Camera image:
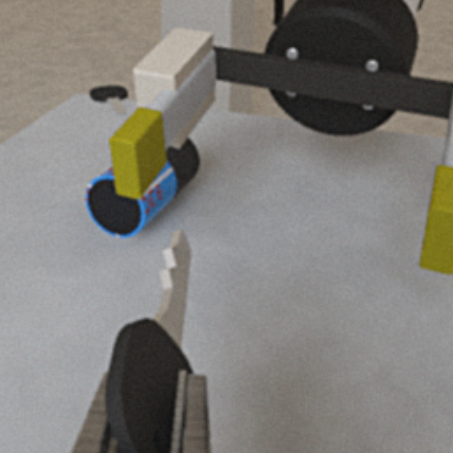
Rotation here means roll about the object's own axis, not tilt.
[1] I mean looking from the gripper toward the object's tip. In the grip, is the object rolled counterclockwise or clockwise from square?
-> counterclockwise
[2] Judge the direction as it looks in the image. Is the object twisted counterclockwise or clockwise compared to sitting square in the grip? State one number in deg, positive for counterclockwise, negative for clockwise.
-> 30
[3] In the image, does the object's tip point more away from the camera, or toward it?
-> away
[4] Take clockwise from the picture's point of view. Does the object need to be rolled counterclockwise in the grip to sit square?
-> no
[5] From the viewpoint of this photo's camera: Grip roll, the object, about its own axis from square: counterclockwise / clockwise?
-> counterclockwise
